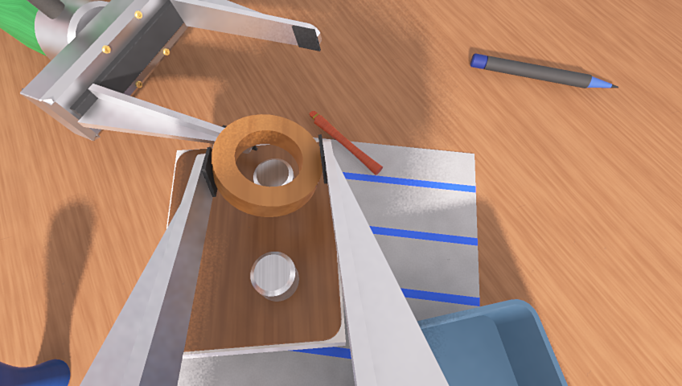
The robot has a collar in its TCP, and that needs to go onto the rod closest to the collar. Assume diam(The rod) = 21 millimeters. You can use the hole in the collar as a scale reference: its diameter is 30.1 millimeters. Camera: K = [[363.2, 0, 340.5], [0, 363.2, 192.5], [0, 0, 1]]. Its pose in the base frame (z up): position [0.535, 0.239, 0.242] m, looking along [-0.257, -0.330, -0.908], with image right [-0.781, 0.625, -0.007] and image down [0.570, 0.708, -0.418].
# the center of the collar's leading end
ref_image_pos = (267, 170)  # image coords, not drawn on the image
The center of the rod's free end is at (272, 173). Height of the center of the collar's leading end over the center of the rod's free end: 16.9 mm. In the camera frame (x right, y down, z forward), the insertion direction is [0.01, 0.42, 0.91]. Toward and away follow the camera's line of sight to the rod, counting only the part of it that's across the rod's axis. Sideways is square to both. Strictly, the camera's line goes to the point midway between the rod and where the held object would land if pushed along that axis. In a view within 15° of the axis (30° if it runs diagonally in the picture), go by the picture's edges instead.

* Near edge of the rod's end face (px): (277, 187)
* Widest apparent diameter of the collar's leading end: 105 px
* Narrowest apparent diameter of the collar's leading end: 87 px
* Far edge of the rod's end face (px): (267, 160)
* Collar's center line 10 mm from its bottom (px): (269, 158)
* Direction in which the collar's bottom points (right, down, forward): [-0.26, 0.47, 0.84]
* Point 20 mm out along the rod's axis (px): (265, 154)
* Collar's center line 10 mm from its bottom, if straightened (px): (263, 159)
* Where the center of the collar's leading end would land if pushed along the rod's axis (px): (273, 186)
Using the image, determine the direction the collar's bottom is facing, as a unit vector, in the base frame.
[0.25, -0.10, -0.96]
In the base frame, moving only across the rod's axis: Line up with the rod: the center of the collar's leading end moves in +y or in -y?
-y
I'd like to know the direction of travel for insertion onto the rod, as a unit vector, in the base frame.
[0.00, 0.00, -1.00]
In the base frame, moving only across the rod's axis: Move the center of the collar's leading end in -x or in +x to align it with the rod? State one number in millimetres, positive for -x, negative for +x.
4
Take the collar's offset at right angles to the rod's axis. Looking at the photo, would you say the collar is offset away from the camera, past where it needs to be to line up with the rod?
No
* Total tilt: 16°
